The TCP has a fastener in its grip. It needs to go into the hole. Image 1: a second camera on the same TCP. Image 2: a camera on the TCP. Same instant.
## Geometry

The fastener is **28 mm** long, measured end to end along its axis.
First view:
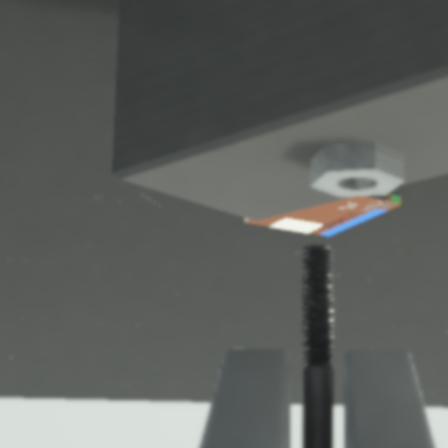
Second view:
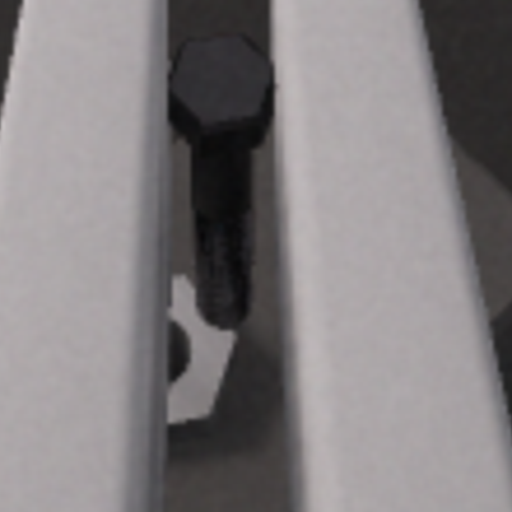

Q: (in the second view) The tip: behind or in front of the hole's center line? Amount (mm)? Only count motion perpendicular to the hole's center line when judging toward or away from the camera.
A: 0.7 mm in front
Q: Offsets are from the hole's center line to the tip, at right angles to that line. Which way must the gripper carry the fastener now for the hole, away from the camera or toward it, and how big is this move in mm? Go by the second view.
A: Away from the camera, 0.7 mm.
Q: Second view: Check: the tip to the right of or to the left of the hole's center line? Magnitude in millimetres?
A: 4.9 mm right
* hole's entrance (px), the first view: (357, 183)
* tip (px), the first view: (317, 248)
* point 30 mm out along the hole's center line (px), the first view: (359, 423)
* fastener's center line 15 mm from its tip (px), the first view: (317, 368)
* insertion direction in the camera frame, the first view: [0.00, -0.97, 0.23]
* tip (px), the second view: (223, 302)
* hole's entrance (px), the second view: (155, 351)
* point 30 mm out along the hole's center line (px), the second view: (139, 133)
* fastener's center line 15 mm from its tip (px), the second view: (222, 193)
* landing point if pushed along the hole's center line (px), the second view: (224, 357)
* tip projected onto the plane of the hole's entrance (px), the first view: (317, 182)
